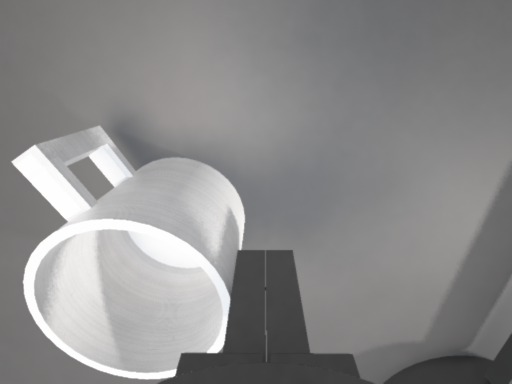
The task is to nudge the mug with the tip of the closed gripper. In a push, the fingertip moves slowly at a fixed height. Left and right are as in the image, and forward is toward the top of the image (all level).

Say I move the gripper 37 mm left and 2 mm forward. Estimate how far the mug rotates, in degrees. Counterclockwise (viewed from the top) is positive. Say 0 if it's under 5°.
0
